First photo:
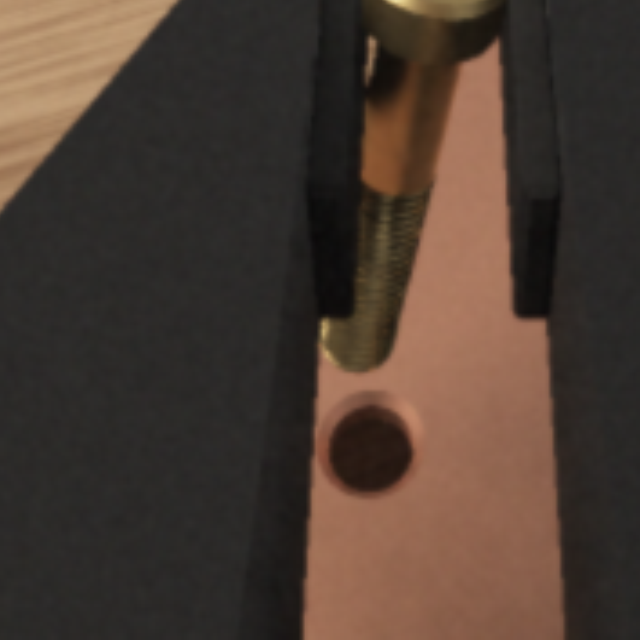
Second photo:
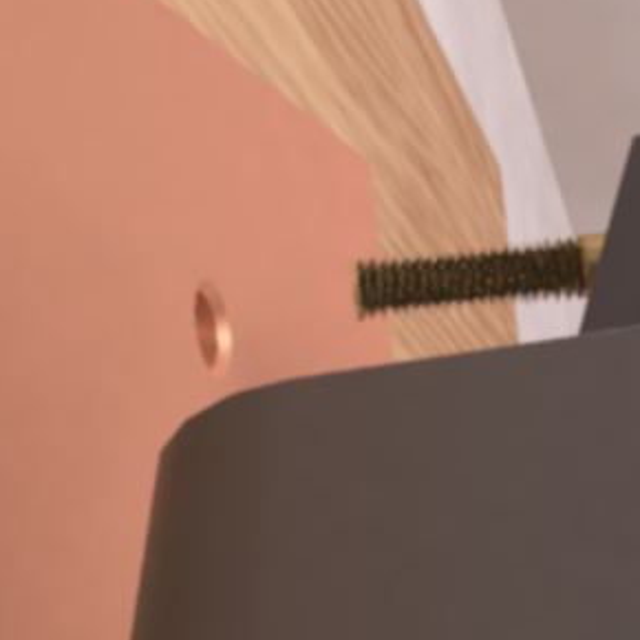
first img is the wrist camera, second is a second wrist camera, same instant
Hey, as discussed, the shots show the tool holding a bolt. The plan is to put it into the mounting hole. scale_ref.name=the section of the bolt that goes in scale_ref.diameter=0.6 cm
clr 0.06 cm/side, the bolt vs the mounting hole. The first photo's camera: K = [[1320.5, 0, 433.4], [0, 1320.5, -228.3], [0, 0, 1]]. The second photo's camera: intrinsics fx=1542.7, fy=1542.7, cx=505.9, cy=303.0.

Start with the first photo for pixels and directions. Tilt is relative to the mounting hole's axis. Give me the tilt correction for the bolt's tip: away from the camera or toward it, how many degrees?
Away from the camera, 3°
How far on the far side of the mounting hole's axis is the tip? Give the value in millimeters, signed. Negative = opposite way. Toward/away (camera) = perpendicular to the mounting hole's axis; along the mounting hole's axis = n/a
1
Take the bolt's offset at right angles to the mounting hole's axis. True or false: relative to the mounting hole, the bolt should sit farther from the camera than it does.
False
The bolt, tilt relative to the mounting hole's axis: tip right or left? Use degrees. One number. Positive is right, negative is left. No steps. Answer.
-10
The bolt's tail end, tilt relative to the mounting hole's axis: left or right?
Right
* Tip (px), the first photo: (356, 340)
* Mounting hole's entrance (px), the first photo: (370, 442)
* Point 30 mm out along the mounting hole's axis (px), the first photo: (358, 226)
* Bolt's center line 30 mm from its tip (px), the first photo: (418, 61)
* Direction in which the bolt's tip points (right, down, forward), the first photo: [-0.16, 0.83, 0.53]
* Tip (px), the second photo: (354, 289)
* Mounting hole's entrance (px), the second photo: (213, 328)
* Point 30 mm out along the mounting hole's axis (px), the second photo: (543, 277)
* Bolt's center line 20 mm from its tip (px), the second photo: (580, 267)
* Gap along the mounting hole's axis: 13 mm
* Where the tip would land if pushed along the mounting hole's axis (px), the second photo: (211, 312)
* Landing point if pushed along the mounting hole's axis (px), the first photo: (362, 426)
